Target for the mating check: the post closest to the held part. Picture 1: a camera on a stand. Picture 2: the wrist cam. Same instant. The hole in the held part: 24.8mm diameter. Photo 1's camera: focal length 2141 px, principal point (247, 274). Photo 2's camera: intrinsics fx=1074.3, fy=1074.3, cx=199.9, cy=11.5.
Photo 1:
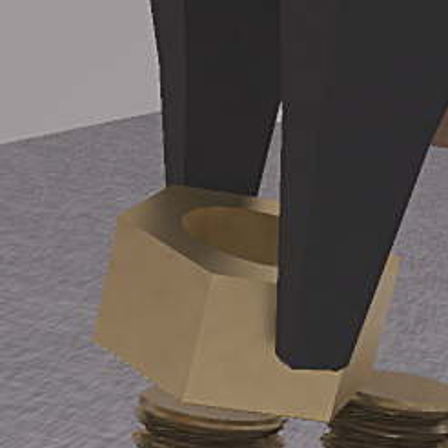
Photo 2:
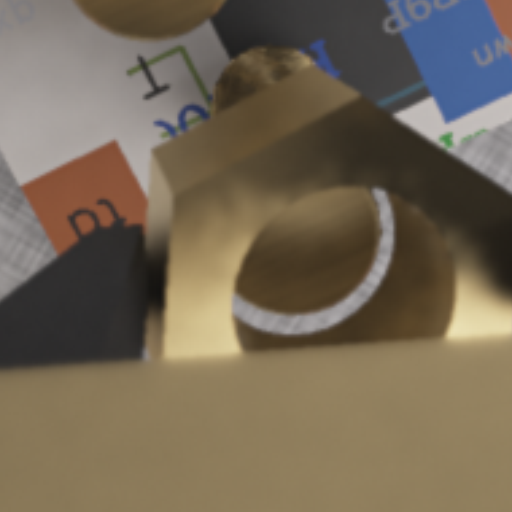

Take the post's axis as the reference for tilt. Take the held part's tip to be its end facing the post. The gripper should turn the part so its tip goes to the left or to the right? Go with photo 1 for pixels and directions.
So the tip goes to the right.
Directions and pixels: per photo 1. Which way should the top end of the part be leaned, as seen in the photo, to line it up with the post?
Left
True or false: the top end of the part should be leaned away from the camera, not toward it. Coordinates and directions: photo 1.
True
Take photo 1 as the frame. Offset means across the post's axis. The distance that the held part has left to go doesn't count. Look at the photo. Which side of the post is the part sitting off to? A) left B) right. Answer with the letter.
B
